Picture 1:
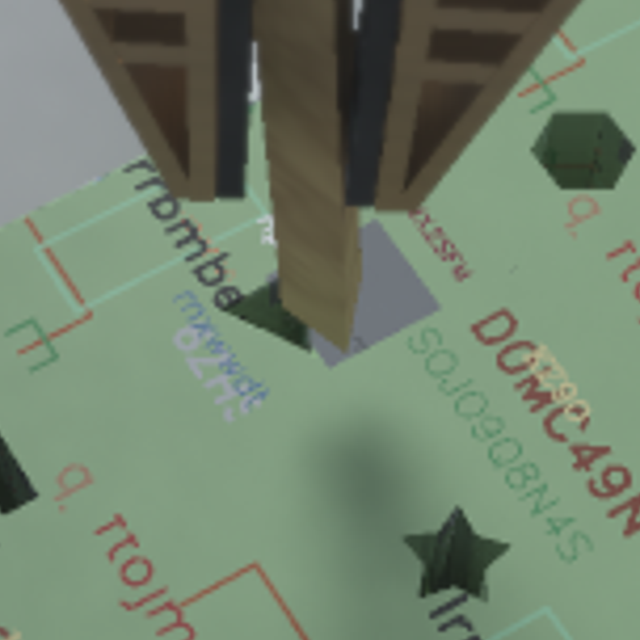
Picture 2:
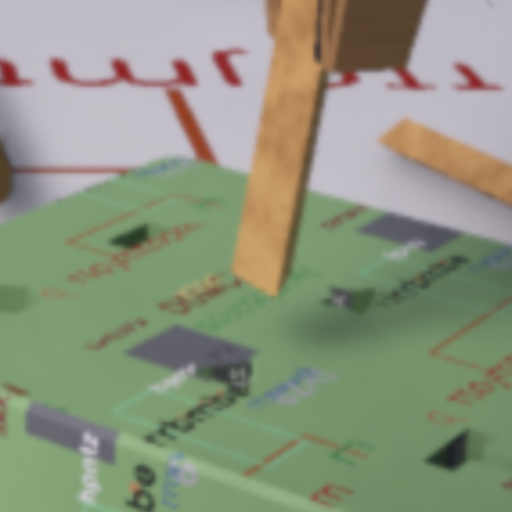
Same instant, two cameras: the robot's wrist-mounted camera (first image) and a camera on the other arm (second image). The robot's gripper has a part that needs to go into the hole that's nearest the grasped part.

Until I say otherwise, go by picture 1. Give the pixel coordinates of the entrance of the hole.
(281, 308)

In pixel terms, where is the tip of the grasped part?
(330, 314)

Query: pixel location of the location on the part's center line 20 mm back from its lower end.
(323, 192)

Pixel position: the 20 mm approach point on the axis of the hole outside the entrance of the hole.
(283, 175)

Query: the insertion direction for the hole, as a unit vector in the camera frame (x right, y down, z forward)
[-0.01, 0.33, 0.94]

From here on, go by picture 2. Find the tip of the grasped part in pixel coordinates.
(265, 284)

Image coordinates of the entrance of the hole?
(228, 372)

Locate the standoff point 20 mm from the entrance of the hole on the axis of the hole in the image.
(240, 211)

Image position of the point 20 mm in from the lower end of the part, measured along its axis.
(296, 125)

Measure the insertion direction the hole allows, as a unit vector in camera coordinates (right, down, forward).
[-0.06, 0.92, 0.38]

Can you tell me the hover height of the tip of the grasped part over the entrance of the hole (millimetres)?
8.8

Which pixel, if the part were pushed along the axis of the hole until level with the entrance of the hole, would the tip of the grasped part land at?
(260, 352)

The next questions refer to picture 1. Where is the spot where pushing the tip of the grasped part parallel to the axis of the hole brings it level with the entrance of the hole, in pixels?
(326, 367)

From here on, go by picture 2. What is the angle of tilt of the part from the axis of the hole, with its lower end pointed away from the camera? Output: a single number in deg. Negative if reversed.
1

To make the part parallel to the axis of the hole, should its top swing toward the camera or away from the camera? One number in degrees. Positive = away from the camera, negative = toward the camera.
1

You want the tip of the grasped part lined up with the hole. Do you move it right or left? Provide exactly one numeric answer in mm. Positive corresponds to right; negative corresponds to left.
-3.5

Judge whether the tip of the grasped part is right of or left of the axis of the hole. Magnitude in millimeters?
3.5 mm right

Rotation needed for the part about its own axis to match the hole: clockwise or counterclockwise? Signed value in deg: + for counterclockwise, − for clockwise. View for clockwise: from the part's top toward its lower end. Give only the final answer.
12

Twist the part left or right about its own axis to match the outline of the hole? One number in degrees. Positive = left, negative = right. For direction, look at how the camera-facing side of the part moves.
-12

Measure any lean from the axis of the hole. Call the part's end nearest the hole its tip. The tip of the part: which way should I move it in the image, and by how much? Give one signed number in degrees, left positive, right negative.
-6°

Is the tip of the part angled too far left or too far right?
Too far left

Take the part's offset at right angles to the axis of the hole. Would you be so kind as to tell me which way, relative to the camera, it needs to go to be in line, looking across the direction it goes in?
Toward the camera

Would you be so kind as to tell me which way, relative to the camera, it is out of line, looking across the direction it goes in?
Away from the camera

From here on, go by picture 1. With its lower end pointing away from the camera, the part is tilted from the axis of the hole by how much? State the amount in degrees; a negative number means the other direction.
5

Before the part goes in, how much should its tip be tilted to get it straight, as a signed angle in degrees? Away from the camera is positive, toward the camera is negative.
-5°
